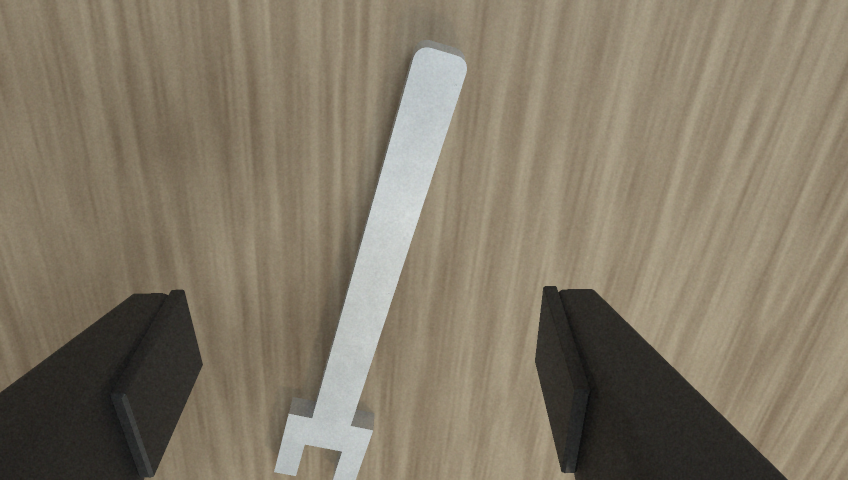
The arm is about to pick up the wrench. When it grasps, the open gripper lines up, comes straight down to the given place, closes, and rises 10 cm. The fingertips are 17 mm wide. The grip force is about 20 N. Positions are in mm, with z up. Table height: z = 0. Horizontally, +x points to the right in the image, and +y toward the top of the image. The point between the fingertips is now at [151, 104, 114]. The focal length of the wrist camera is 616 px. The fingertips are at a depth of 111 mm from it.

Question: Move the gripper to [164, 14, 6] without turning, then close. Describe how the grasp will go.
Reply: A finger hits the wrench on the way in.

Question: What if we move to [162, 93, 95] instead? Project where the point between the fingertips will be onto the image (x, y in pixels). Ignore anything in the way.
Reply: [429, 308]

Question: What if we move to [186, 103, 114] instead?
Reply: [562, 332]

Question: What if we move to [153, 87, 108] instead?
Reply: [384, 371]

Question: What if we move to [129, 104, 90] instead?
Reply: [272, 254]

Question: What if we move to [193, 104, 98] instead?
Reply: [583, 274]

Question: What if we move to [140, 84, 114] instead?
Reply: [318, 406]

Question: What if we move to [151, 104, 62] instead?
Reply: [381, 195]
